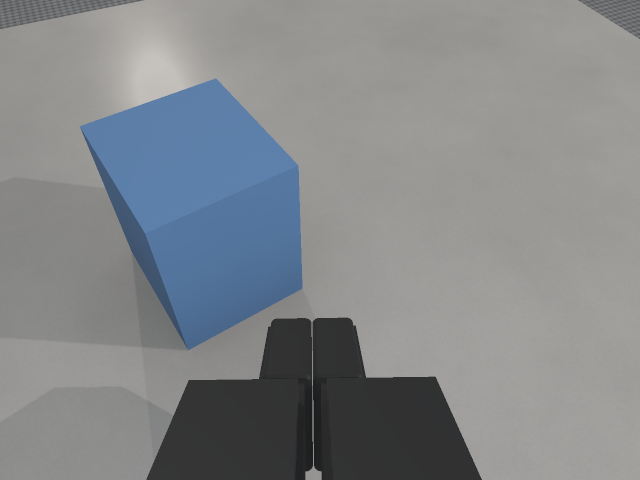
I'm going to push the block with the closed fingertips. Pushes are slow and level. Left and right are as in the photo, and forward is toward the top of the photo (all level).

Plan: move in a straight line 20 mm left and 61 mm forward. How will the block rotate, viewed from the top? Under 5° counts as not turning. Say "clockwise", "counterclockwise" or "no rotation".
counterclockwise
